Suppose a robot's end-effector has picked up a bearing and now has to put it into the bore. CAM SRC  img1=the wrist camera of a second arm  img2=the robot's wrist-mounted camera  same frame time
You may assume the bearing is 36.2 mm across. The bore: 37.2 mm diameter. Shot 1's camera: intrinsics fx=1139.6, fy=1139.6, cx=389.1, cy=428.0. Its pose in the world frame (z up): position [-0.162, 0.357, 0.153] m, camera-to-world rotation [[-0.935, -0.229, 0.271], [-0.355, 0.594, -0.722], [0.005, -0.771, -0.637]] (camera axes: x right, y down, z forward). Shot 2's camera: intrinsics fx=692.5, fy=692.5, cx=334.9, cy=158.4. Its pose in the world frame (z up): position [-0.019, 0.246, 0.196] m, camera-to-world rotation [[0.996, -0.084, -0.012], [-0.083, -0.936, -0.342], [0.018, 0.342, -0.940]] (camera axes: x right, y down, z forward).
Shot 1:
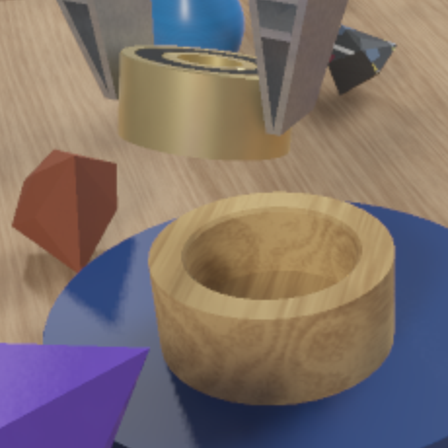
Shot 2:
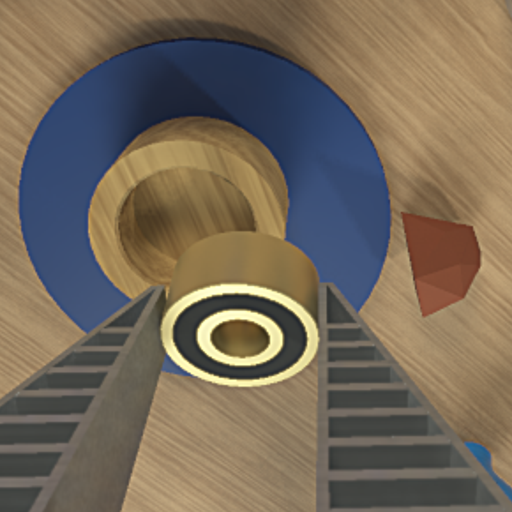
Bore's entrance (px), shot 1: (272, 250)
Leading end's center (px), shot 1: (204, 140)
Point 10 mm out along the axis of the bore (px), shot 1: (269, 209)
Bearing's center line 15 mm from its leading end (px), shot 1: (209, 67)
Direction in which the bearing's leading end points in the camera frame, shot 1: [-0.13, 0.90, 0.41]
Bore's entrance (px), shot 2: (187, 233)
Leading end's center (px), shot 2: (246, 285)
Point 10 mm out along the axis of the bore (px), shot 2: (179, 250)
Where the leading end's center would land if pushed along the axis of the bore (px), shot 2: (254, 248)
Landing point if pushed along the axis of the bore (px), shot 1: (213, 222)
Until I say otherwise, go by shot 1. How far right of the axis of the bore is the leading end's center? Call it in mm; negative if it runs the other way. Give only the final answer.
-12
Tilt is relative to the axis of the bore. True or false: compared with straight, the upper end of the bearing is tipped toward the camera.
False
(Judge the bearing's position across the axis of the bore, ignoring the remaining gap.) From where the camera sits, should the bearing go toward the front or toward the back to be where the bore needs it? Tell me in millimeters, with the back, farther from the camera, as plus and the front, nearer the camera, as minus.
-14 mm
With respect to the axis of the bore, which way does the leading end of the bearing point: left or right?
Left
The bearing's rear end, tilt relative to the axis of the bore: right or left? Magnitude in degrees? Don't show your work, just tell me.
Right, 9 degrees
